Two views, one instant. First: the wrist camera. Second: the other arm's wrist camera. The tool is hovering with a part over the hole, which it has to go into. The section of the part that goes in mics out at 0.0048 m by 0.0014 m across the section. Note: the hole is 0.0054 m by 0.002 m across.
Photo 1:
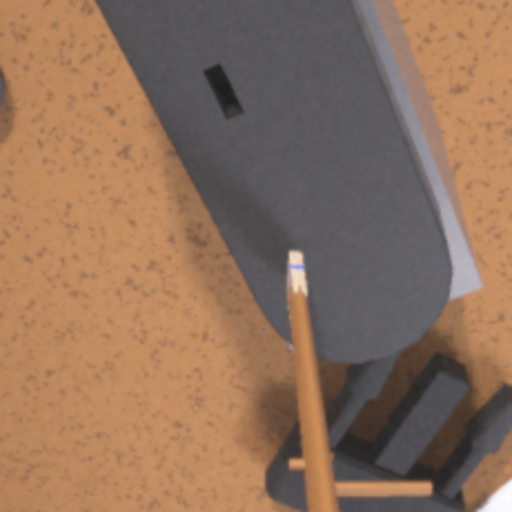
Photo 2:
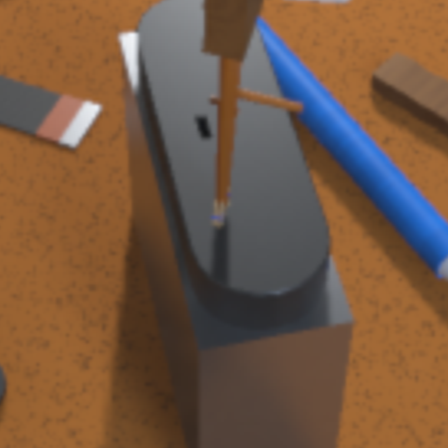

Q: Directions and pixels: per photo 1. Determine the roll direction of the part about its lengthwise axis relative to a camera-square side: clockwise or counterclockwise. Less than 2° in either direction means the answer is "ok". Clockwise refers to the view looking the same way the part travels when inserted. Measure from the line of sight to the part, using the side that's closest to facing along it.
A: clockwise
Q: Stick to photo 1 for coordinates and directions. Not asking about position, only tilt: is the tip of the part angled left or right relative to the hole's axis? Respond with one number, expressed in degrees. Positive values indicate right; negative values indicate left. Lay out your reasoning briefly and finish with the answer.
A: Tip at (293, 264)
30 mm back along its center line: (316, 453)
If it were straight, that would be at (298, 421)
The difference has a component of 19.1 px right
At about 10.72 px/mm, that's 19.1 / 10.72 = 1.8 mm
Its rear end leans asin(1.8 / 30) = 3° that way, so its tip points left
So: -3
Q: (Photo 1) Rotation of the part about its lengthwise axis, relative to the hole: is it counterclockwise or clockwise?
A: clockwise
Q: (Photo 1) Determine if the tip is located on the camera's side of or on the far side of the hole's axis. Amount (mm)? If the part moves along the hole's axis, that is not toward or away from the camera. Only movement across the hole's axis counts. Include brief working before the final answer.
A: Photo 1: tip at (293, 264), hole at (223, 92)
Photo 2: tip at (220, 217), hole at (203, 127)
Let g be the gap along the axis, d the offset away from photo 1's camera, and s the offset to the right in photo 1
s ≈ 7.4 mm
In photo 1 it looks 17.0 mm out along the axis: 0.35 g + 0.93 d - 0.07 s = 17.0
In photo 2 it looks -14.5 mm out along the axis: 0.67 g - 0.72 d - 0.18 s = -14.5
Solving: g = 0.4 mm, d = 18.7 mm
So: far side, 18.7 mm
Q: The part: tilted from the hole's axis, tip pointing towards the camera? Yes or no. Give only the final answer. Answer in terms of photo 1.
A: yes
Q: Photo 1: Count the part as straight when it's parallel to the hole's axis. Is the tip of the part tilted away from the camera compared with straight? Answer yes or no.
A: no
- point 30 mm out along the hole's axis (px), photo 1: (214, 229)
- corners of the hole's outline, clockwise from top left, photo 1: (202, 70), (220, 62), (244, 112), (226, 120)
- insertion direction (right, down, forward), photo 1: [-0.06, -0.66, 0.75]
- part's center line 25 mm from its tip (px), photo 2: (226, 130)
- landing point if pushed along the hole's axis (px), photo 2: (220, 219)
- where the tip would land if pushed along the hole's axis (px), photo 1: (293, 263)
